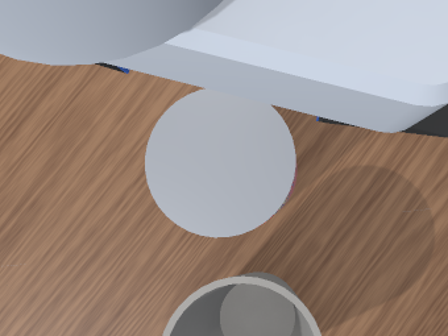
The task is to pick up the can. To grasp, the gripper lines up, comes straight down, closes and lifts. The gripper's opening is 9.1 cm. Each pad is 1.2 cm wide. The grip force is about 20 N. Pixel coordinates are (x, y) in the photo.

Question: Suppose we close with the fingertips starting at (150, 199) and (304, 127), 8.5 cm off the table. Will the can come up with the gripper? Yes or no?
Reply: Yes
